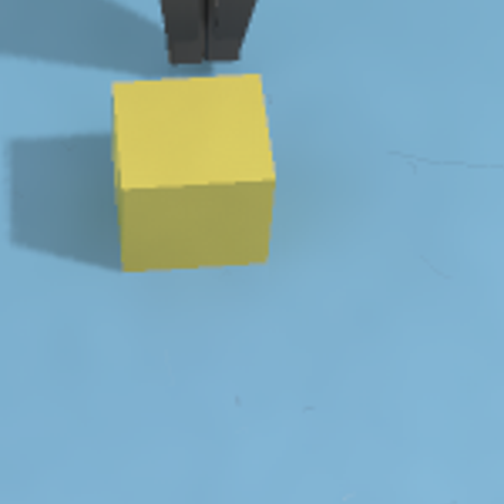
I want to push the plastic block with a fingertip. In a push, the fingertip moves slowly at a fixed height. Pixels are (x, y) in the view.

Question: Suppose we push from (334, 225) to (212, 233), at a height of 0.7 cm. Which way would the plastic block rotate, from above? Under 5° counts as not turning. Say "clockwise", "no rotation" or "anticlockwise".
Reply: clockwise
